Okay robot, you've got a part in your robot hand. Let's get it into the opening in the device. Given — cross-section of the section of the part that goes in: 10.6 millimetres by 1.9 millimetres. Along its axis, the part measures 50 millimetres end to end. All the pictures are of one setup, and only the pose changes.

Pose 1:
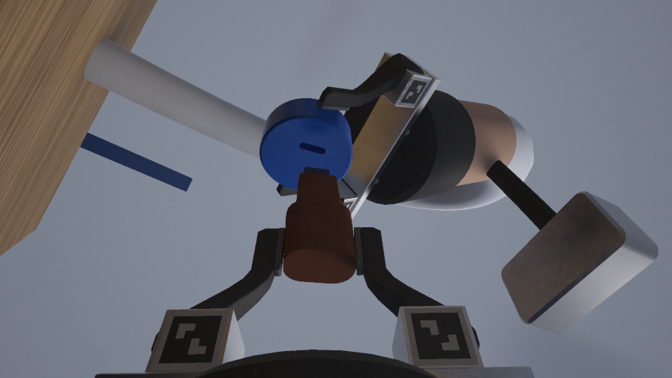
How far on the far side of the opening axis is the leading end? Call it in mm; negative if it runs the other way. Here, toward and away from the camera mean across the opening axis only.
1

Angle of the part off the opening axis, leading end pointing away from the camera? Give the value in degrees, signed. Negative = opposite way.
-1

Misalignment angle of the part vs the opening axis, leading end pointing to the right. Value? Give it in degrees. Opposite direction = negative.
-2

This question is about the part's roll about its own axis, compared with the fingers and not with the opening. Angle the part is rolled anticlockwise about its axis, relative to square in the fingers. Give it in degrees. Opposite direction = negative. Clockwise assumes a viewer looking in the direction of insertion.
-11

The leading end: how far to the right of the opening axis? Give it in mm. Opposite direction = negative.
2
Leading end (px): (316, 169)
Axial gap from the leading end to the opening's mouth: 15 mm

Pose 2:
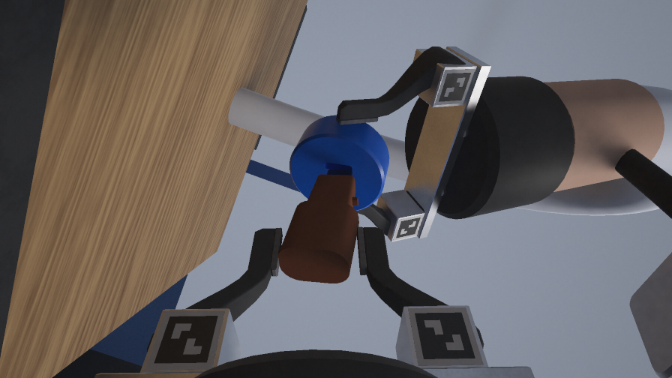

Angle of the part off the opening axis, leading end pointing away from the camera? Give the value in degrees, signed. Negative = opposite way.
1

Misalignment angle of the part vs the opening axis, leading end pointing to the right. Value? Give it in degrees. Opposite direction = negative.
-3

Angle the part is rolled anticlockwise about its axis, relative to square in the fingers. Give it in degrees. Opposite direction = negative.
6

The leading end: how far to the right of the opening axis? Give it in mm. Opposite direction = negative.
1
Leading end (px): (340, 171)
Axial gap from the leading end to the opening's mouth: 2 mm

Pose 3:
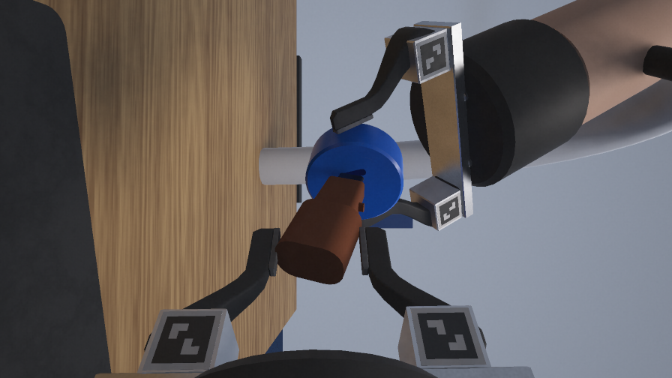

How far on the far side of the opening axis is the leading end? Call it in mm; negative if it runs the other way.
0

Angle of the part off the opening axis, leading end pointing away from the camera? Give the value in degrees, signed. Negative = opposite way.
1

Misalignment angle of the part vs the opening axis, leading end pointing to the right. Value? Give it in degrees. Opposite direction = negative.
11

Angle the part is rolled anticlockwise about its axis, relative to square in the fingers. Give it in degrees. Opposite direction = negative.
1
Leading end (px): (351, 176)
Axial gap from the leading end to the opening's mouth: 1 mm

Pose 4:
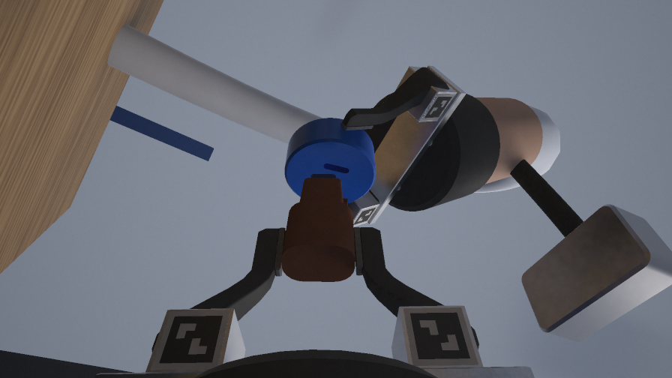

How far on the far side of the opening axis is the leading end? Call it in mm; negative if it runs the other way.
-5

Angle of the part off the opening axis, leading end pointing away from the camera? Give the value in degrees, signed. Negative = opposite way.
9

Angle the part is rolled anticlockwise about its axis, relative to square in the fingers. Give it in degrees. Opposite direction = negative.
0

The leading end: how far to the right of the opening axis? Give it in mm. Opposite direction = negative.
-6
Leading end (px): (323, 175)
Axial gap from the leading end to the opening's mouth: 11 mm

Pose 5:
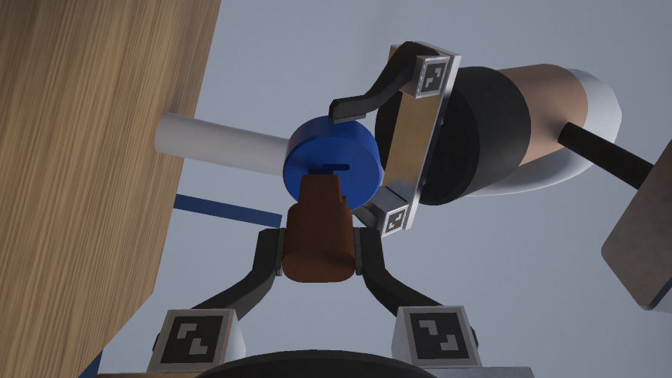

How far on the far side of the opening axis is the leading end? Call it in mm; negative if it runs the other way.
2

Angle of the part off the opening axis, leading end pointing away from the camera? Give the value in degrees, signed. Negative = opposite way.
-2

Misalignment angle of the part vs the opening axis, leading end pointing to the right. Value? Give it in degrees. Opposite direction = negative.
-1

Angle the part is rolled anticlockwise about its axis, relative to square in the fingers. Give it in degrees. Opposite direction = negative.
0

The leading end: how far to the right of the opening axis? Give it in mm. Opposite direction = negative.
-6
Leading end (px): (320, 170)
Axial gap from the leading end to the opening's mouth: 0 mm
